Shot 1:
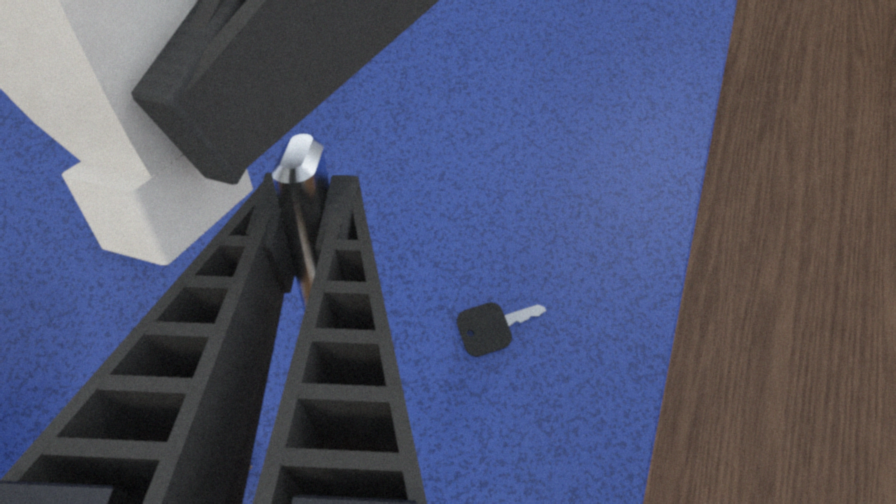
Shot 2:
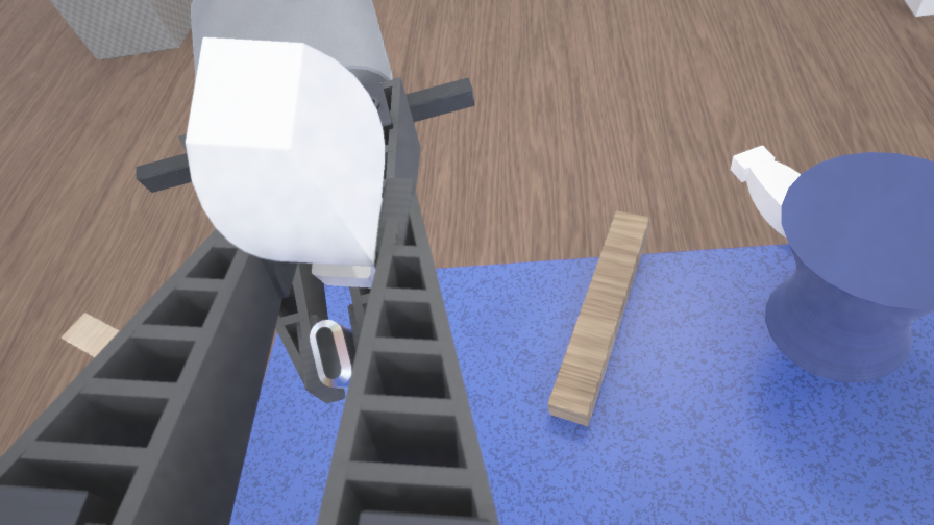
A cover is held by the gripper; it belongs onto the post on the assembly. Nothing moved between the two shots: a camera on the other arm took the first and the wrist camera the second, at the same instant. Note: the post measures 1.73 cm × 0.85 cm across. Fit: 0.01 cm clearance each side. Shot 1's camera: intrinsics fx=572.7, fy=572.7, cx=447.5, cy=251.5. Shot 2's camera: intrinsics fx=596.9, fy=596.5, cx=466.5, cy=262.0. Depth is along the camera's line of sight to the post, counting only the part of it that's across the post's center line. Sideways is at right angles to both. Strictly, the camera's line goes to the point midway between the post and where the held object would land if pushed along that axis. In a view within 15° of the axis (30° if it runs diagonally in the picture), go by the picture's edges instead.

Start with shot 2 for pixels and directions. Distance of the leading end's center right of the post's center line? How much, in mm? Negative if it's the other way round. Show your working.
Leading end at (355,243), post at (328,352)
Gap along the axis ≈ 1.6 mm
Pushed straight on, it lands at (356,245)
Its miss has a component of 23.7 px right
Scale that way ≈ 3.92 px/mm
Offset = 23.7 / 3.92 = 6.0 mm
So: 6.0

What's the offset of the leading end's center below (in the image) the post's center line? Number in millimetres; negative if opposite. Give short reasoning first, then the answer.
Leading end at (355,243), post at (328,352)
Gap along the axis ≈ 1.6 mm
Pushed straight on, it lands at (356,245)
Its miss has a component of 107.3 px up in the image
Scale that way ≈ 3.91 px/mm
Offset = 107.3 / 3.91 = 27.4 mm
So: -27.4

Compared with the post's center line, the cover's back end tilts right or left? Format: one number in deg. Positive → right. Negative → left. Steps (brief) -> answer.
Leading end at (355,243)
50 mm back along its center line: (305,175)
If it were straight, that would be at (293,174)
The difference has a component of 12.2 px right
At about 5.71 px/mm, that's 12.2 / 5.71 = 2.1 mm
Its back end leans asin(2.1 / 50) = 2° that way, so its leading end points left
So: 2

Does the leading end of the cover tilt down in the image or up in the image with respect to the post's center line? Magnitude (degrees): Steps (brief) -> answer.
Leading end at (355,243)
50 mm back along its center line: (305,175)
If it were straight, that would be at (293,174)
The difference has a component of 1.1 px down in the image
At about 5.46 px/mm, that's 1.1 / 5.46 = 0.2 mm
Its back end leans asin(0.2 / 50) = 0° that way
So: 0°

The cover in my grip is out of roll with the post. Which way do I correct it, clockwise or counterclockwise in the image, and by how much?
Counterclockwise, by 20°.
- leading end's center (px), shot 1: (182,217)
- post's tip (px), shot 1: (296,150)
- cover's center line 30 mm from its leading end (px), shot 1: (108,37)
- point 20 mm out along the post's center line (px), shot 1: (278,53)
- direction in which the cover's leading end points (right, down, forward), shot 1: [0.03, 0.77, 0.64]
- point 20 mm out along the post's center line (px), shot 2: (304,346)
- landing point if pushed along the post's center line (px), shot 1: (185,225)
